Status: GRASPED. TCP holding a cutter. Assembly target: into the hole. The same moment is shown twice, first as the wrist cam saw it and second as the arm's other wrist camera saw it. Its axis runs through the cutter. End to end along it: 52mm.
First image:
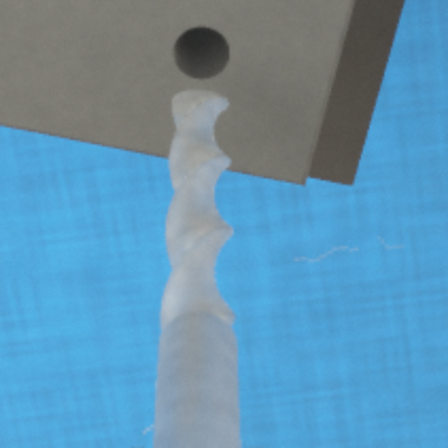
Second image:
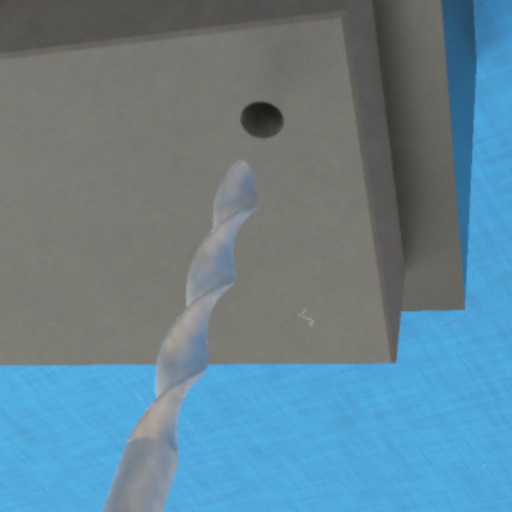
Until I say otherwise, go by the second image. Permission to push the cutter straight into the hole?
Yes. It's lined up and straight, so slide it straight in.
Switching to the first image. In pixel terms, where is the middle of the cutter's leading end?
[200, 101]
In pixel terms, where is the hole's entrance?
[201, 53]
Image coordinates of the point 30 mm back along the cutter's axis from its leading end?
[197, 358]
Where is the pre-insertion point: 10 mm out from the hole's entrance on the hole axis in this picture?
[199, 115]
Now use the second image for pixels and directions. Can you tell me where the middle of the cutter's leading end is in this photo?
[245, 176]
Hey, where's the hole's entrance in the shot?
[261, 120]
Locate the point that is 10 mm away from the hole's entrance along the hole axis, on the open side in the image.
[241, 192]
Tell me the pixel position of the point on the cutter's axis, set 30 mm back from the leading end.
[146, 469]
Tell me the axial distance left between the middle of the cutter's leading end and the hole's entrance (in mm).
8.0 mm
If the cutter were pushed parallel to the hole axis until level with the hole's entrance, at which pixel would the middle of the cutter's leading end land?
[261, 119]
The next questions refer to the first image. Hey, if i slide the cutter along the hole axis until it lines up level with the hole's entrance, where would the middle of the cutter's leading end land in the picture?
[202, 52]
